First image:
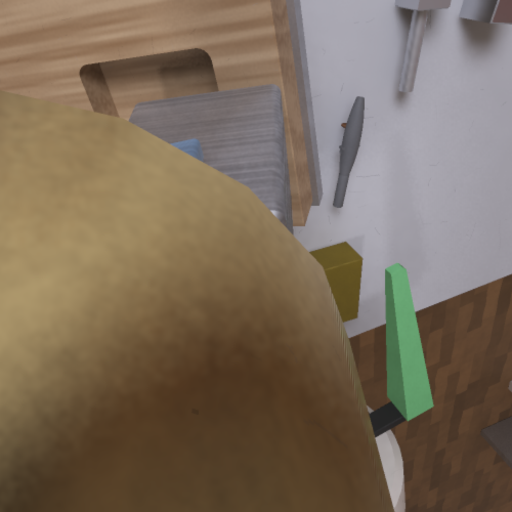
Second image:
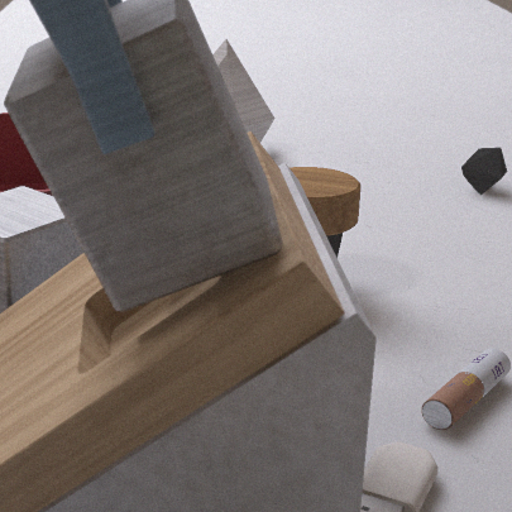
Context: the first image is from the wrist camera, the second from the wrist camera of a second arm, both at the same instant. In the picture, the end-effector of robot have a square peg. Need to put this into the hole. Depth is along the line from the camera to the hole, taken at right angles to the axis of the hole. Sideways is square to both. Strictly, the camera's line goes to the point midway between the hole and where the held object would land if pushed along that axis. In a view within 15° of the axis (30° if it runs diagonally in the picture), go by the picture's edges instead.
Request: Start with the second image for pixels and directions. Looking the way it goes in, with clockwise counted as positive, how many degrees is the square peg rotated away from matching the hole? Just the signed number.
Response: +4
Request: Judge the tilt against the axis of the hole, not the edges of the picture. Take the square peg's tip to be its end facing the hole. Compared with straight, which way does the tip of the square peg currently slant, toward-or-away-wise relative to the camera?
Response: Away from the camera
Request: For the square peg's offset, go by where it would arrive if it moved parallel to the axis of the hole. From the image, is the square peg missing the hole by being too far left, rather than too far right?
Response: No
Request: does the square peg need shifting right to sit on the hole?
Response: no
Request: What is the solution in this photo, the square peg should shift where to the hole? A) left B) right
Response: A
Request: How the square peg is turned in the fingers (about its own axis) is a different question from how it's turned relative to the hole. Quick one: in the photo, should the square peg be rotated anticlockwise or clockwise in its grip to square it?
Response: It should be rotated anticlockwise in its grip.
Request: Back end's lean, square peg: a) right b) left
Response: a
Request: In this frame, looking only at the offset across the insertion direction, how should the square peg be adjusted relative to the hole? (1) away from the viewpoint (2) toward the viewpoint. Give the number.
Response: 1
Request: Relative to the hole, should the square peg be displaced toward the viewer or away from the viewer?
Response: Away from the viewer
